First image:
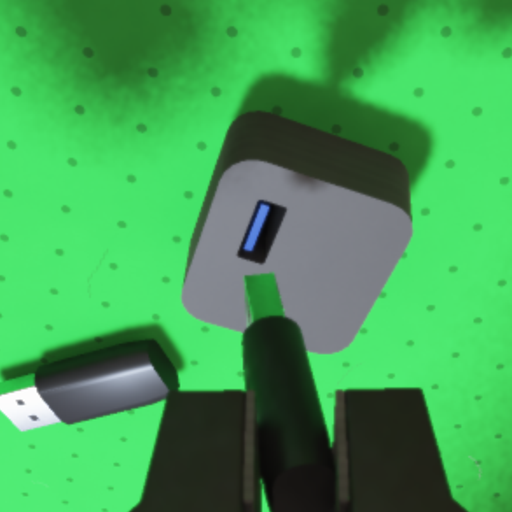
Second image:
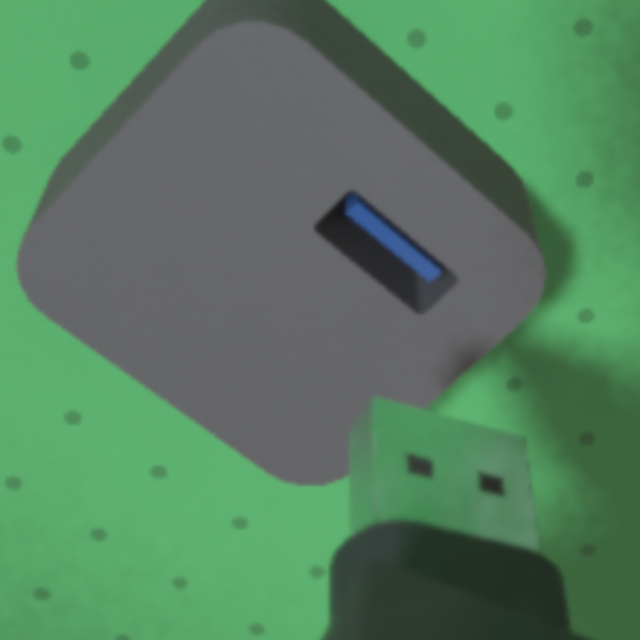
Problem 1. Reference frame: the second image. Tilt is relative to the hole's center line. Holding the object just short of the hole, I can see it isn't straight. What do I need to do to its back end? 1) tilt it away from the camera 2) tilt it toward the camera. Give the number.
2
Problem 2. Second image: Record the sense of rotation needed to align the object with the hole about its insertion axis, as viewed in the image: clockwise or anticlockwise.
clockwise
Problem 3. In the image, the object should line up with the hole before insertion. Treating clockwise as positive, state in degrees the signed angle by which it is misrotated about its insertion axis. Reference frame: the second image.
-20.4°
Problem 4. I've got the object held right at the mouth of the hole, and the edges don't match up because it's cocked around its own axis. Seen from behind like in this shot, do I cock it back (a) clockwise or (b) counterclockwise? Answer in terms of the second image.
a
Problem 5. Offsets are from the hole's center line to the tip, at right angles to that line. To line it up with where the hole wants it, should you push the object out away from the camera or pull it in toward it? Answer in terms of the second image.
Pull in
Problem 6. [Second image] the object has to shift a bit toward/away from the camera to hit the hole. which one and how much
toward, 2.9 mm
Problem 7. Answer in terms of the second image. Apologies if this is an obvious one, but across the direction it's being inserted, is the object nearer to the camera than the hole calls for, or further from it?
further
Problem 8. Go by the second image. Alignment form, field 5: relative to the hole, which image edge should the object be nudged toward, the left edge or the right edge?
Left edge
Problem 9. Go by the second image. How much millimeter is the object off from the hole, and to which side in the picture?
3.1 mm to the right
